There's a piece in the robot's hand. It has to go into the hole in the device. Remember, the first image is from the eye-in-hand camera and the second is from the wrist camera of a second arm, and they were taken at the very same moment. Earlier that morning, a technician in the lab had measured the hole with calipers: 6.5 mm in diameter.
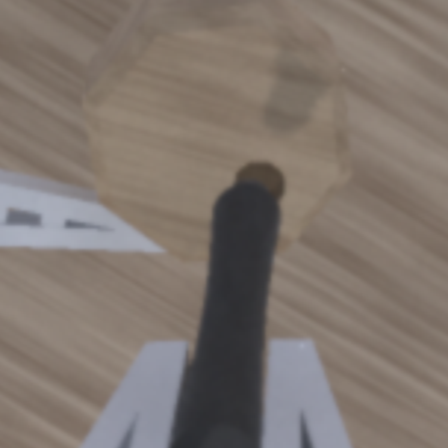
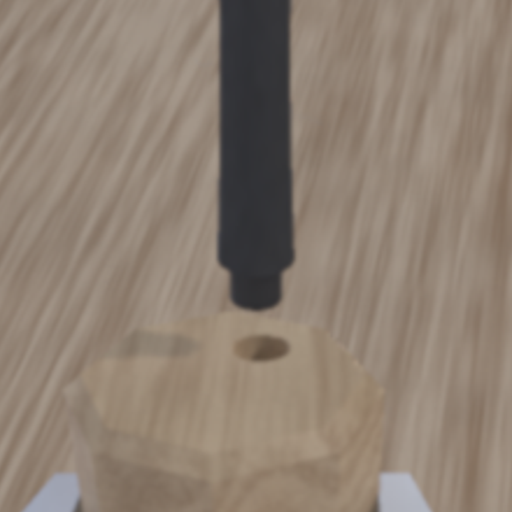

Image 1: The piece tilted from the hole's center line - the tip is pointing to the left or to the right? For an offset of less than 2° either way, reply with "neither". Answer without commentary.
right
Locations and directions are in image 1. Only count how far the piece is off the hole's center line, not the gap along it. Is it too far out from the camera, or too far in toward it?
Too far in toward the camera, 1.0 mm.
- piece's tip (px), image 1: (248, 200)
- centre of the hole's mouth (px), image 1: (259, 186)
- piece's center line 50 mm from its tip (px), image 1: (221, 416)
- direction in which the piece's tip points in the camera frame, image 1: [0.01, -0.47, 0.88]
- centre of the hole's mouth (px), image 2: (261, 347)
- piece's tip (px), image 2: (255, 298)
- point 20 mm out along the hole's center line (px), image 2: (255, 170)
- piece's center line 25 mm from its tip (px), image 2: (255, 58)
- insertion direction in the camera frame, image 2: [0.00, 0.82, 0.58]
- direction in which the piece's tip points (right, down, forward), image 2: [-0.03, 0.76, 0.65]
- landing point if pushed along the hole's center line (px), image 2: (257, 355)
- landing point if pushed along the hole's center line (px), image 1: (246, 180)
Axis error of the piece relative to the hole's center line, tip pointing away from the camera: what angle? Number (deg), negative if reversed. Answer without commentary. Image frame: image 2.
5
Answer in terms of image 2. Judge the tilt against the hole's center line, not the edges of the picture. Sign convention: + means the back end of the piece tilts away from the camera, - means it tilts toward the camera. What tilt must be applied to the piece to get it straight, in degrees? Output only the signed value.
+5
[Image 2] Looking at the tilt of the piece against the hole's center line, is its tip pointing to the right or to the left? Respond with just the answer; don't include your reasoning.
left
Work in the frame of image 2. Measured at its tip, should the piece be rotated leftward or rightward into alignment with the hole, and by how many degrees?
Rightward, 2°
